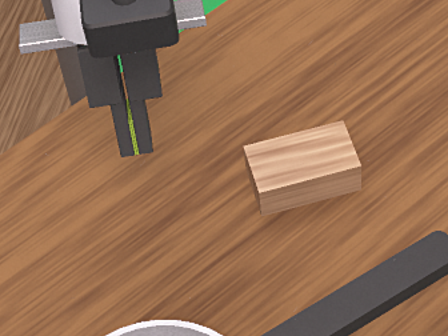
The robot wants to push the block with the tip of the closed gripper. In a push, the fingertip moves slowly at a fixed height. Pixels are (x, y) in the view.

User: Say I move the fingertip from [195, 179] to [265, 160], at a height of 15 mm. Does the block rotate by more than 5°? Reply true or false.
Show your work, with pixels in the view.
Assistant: In the view, it goes mostly right.
The center of mass is at [302, 168].
The push's line passes above the center of mass.
Pushing right, above the center of mass, turns it clockwise.
Answer: true
